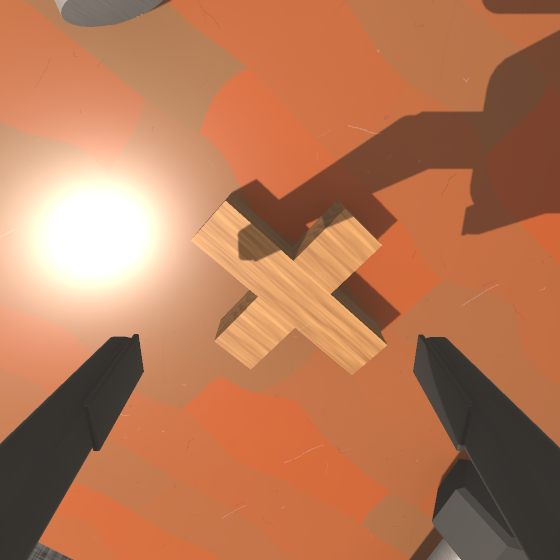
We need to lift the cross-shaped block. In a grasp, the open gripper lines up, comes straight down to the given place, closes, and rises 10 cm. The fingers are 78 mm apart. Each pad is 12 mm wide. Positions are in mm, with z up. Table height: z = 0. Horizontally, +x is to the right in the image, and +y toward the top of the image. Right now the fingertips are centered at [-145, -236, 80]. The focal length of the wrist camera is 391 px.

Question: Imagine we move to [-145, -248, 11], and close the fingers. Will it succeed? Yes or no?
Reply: Yes

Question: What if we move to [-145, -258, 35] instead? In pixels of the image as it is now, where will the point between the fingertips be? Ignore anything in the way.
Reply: [278, 343]

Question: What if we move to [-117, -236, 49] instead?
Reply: [356, 307]

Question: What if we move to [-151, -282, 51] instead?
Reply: [264, 417]

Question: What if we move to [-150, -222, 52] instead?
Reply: [265, 275]

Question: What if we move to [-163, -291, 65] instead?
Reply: [230, 461]

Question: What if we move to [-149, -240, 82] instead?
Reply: [265, 370]

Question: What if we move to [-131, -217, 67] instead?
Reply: [324, 275]

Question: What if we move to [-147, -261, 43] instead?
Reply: [274, 359]
